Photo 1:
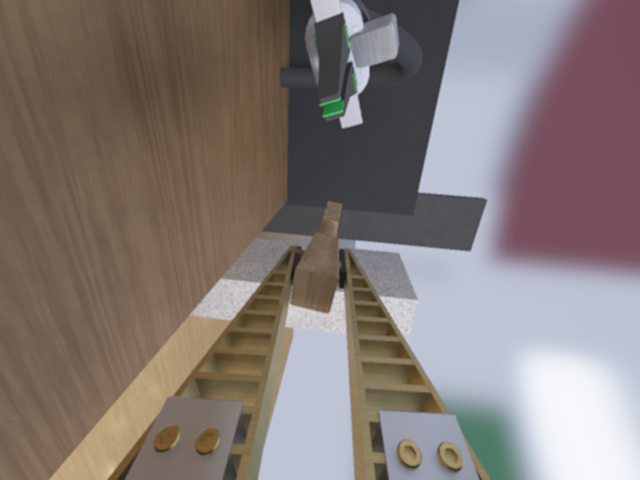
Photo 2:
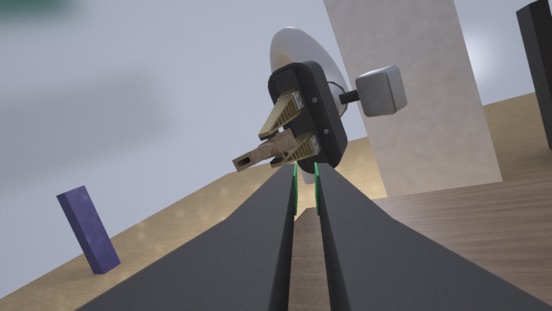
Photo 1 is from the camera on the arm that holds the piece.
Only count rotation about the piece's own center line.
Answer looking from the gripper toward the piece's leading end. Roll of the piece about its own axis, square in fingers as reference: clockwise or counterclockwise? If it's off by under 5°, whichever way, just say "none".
clockwise
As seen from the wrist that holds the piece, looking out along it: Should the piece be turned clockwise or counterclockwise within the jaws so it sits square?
counterclockwise
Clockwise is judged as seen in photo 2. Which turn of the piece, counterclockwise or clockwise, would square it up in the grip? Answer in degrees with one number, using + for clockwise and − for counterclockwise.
7.1
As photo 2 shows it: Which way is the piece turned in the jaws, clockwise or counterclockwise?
counterclockwise
